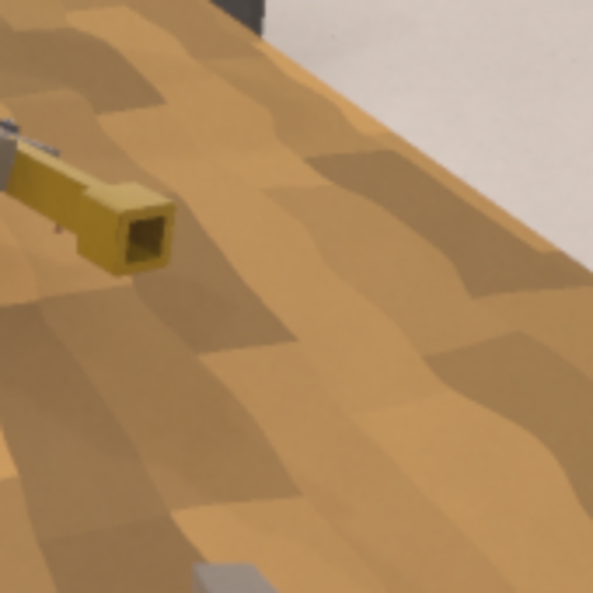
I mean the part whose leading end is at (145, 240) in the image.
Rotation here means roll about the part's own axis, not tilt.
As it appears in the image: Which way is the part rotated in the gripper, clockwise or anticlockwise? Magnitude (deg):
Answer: 17° anticlockwise

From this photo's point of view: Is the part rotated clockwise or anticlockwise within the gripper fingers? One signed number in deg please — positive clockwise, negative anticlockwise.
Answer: -17

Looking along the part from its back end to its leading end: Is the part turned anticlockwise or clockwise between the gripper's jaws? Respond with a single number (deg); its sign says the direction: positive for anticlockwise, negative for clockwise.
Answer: -17

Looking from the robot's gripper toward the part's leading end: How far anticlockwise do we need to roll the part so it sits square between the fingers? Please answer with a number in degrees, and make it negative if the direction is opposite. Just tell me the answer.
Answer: 17
